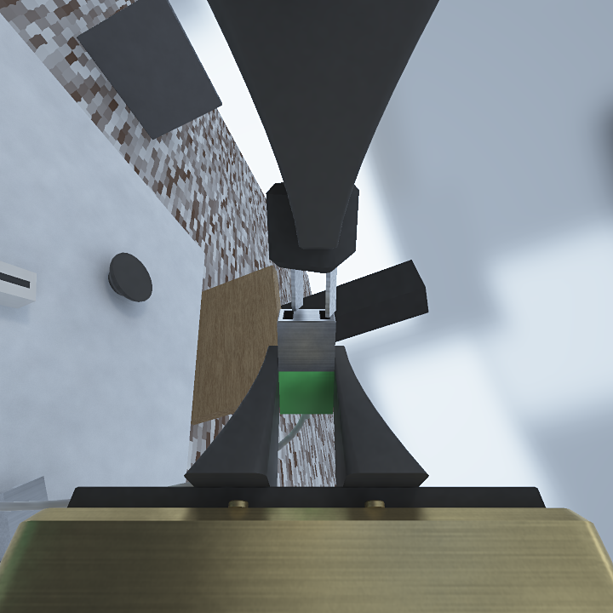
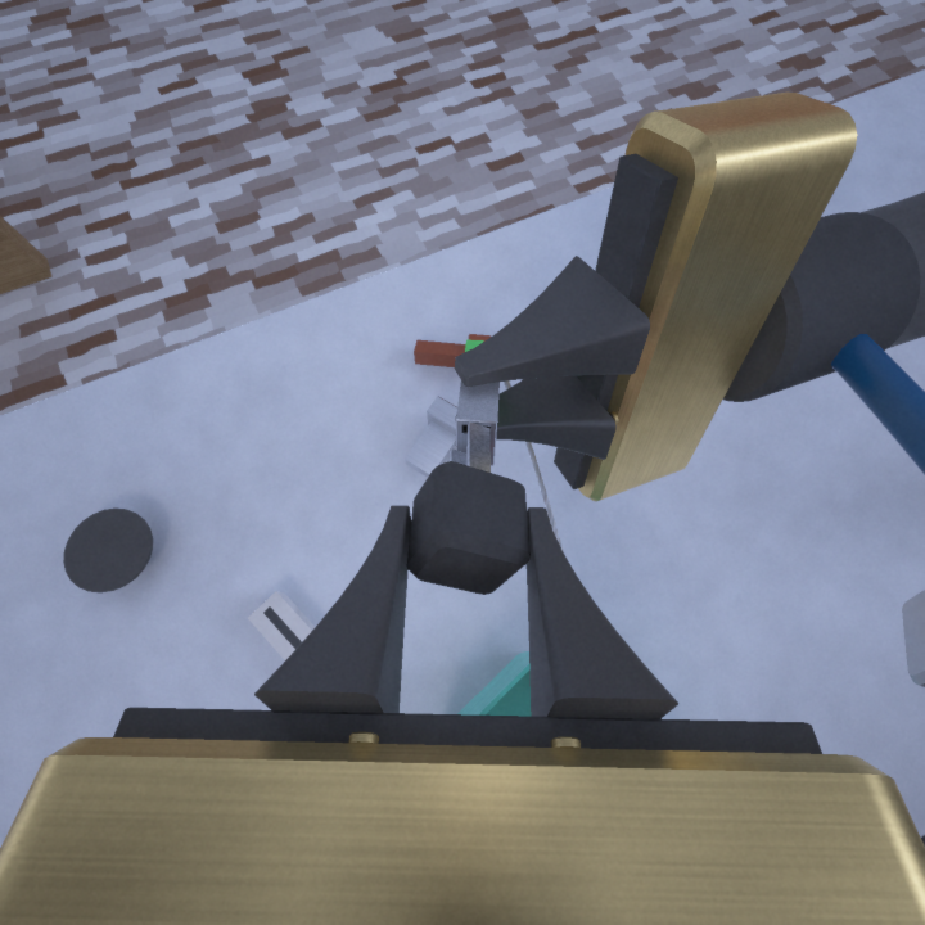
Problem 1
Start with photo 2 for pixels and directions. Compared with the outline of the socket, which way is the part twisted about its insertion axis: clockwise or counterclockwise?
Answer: It's twisted clockwise.
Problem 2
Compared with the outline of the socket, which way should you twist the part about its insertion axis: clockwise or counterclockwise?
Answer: Twist it counterclockwise.
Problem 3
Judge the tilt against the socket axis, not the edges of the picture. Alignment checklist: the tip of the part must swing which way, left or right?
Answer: right
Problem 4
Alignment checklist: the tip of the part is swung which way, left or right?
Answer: left
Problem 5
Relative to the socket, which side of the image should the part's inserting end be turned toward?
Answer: Right
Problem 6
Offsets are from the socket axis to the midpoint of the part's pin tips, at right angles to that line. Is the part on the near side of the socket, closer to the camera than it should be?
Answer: Yes
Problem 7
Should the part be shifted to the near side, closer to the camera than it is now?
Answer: No
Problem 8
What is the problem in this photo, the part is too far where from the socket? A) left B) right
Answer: A
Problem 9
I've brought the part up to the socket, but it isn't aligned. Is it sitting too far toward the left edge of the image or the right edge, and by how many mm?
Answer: The left edge, 2.1 mm
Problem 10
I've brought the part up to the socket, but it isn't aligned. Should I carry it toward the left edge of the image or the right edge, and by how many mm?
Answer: The right edge, 2.1 mm
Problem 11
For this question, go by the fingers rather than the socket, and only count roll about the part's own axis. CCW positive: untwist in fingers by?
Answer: +25°
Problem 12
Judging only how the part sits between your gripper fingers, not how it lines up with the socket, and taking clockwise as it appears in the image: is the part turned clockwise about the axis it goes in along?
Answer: Yes
